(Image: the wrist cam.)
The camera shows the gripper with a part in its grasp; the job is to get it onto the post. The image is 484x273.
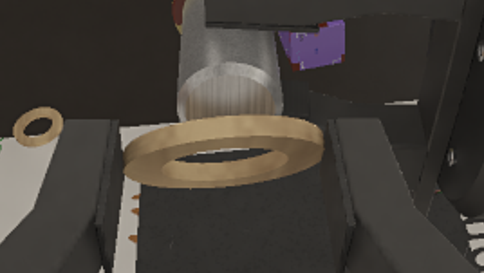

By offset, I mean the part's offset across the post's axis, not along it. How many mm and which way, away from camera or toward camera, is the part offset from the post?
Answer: 4.9 mm toward the camera.
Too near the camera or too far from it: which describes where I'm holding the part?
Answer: Too near the camera.
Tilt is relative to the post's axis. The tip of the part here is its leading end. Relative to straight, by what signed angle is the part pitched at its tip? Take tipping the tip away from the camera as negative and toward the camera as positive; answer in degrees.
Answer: +32°
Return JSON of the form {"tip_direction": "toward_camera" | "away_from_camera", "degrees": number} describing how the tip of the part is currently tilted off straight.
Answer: {"tip_direction": "toward_camera", "degrees": 32}
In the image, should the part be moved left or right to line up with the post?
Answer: Right
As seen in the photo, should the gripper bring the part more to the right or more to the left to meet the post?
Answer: It should bring it more to the right.
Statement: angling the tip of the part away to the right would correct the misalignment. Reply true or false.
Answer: true
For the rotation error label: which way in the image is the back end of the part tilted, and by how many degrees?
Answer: Right, 4°
